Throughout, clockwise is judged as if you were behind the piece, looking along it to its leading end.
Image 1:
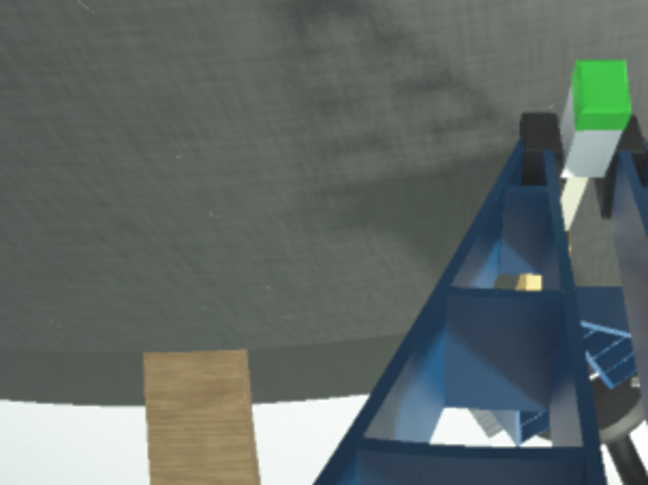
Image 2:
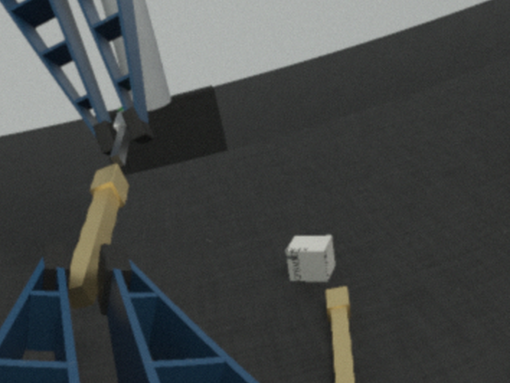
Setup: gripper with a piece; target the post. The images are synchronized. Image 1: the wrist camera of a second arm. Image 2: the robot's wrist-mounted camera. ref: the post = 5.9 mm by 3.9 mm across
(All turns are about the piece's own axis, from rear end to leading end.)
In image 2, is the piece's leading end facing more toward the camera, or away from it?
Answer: Away
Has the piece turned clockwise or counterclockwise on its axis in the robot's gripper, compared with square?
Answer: Counterclockwise
